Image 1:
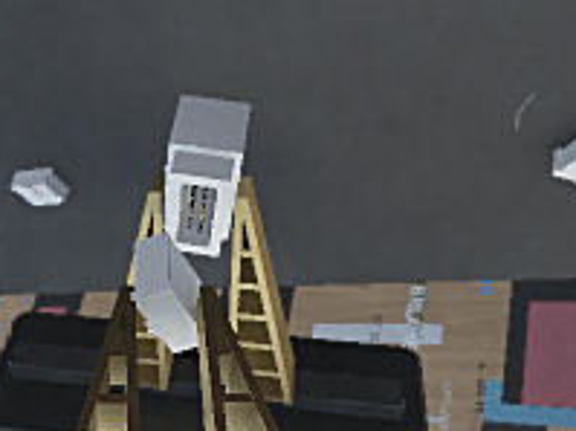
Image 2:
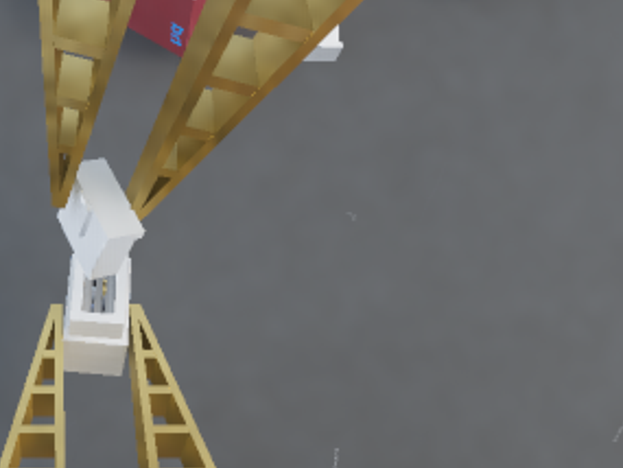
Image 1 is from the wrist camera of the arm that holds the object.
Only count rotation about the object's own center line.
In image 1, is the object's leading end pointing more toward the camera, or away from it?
away
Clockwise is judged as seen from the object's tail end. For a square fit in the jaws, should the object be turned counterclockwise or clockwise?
clockwise
